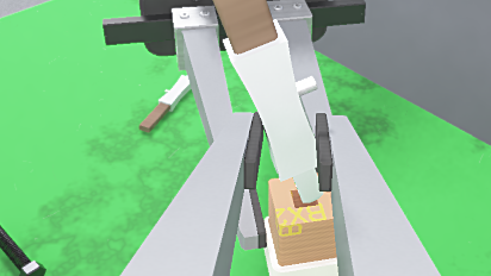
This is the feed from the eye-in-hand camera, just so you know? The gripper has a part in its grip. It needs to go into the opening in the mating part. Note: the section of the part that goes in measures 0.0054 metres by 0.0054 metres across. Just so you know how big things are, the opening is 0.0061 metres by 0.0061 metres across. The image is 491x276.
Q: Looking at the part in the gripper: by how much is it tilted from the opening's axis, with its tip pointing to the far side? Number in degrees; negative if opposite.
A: 7
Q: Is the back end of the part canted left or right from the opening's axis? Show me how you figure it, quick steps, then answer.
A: Tip at (312, 197)
50 mm back along its center line: (255, 43)
If it were straight, that would be at (323, 22)
The difference has a component of 65.3 px left
At about 5.07 px/mm, that's 65.3 / 5.07 = 12.9 mm
Its back end leans asin(12.9 / 50) = 15° that way, so its tip points right
So: left
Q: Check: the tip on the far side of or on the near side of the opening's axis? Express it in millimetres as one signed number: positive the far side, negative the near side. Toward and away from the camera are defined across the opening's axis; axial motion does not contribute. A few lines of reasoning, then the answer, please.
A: Tip at (312, 197), opening at (304, 197)
Gap along the axis ≈ 4.3 mm
Pushed straight in, it lands at (311, 209)
Its miss has a component of 10.9 px to the near side
Scale that way ≈ 3.01 px/mm
Offset = 10.9 / 3.01 = 3.6 mm
So: -3.6
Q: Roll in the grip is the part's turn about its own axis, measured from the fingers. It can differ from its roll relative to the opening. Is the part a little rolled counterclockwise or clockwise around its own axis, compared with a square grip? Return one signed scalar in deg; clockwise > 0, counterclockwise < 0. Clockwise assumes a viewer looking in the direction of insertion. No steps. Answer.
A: -19
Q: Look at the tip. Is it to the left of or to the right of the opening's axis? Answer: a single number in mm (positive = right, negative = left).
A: 2.0
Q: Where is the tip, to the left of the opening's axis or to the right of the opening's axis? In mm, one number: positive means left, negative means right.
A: -2.0
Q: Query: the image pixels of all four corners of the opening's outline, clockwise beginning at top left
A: (290, 190), (313, 187), (319, 205), (295, 208)
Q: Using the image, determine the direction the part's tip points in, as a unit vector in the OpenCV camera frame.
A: [0.24, 0.74, 0.63]
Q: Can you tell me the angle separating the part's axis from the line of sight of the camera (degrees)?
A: 38
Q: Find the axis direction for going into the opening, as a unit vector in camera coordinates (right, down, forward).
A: [-0.03, 0.83, 0.56]
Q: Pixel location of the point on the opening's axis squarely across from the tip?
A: (305, 185)
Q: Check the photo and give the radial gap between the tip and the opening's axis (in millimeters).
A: 4.1
